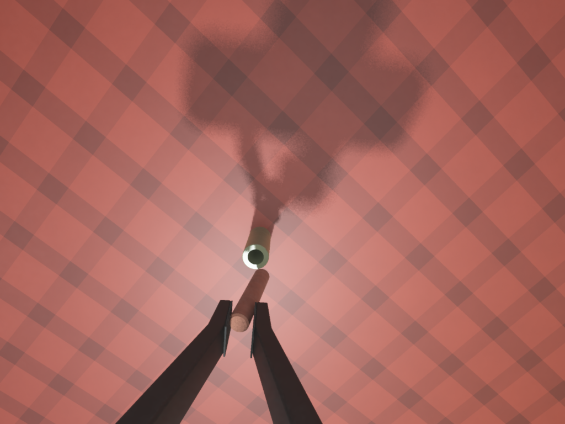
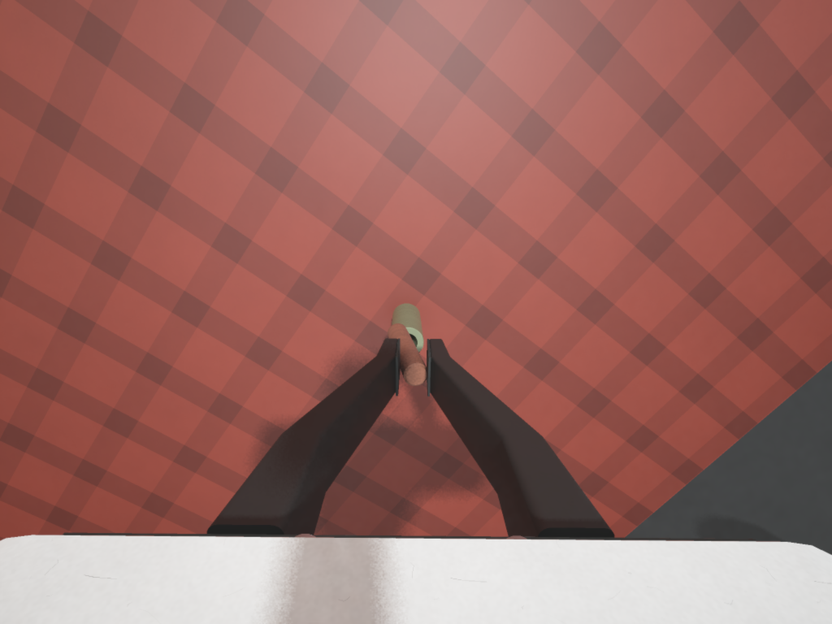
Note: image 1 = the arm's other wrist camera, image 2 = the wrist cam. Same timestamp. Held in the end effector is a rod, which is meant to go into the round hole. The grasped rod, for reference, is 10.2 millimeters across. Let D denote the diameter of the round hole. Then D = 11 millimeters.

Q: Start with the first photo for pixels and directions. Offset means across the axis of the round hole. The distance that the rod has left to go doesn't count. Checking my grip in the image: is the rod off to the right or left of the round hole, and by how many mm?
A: Right, 6.3 mm
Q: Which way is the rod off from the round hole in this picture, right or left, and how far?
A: Right, 6.3 mm
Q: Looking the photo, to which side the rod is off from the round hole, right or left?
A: Right
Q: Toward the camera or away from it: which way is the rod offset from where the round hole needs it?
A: Away
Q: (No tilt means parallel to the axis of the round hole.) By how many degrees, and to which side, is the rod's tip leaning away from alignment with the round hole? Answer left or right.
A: 9 degrees, right
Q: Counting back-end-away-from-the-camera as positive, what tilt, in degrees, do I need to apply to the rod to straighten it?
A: -2 degrees
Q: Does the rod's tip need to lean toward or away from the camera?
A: It needs to lean away from the camera.
